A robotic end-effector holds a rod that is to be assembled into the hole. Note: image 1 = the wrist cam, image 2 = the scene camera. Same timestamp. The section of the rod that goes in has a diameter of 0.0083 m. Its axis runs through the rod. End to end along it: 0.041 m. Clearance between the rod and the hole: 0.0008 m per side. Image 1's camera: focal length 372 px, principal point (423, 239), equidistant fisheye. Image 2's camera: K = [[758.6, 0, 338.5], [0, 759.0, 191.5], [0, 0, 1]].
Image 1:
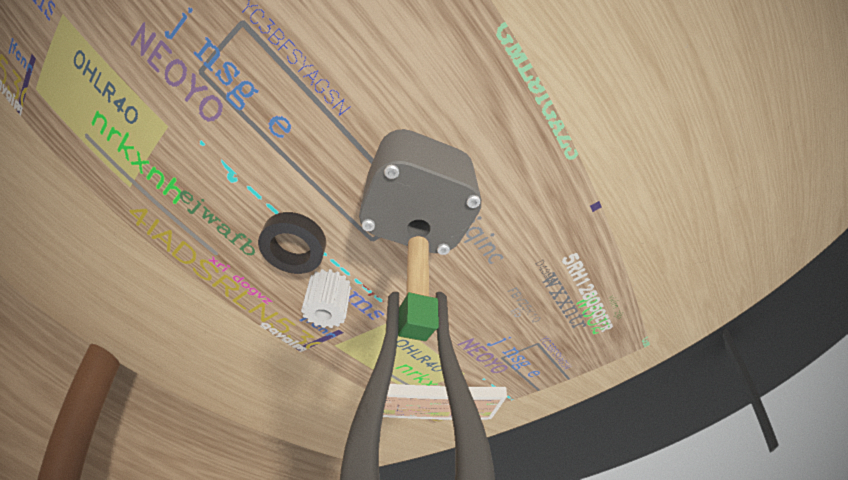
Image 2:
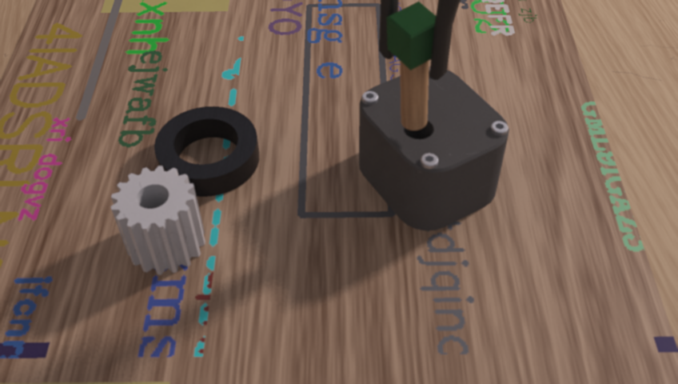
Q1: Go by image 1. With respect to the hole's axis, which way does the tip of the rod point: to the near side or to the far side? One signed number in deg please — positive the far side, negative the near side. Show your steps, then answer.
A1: Tip at (418, 243)
30 mm back along its center line: (417, 305)
If it were straight, that would be at (418, 300)
The difference has a component of 5.4 px to the far side
At about 1.79 px/mm, that's 5.4 / 1.79 = 3.0 mm
Its tail end leans asin(3.0 / 30) = 6° that way, so its tip points to the near side
Answer: -6
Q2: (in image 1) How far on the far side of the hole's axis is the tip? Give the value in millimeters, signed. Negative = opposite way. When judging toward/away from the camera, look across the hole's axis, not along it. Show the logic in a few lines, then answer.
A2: Image 1: tip at (418, 243), hole at (418, 228)
Image 2: tip at (414, 120), hole at (418, 128)
Let g be the gap along the axis, d the offset away from image 1's camera, and s the offset to the right in image 1
s ≈ -0.2 mm
In image 1 it looks 6.0 mm out along the axis: 0.63 g + 0.77 d = 6.0
In image 2 it looks 2.4 mm out along the axis: 0.72 g - 0.61 d - 0.33 s = 2.4
Solving: g = 5.8 mm, d = 3.0 mm
Answer: 3.0
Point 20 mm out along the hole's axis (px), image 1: (418, 262)
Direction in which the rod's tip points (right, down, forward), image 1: [0.00, -0.73, 0.69]
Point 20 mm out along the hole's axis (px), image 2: (423, 80)
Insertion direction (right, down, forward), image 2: [0.01, 0.66, 0.75]
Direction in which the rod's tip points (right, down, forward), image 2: [0.07, 0.60, 0.80]
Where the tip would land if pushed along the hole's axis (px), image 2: (412, 133)
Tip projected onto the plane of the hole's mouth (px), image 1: (418, 234)
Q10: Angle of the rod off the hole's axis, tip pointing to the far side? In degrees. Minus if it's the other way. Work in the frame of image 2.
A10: 5
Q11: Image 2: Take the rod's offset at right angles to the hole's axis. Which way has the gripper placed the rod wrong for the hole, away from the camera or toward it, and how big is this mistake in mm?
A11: Toward the camera, 2.6 mm.
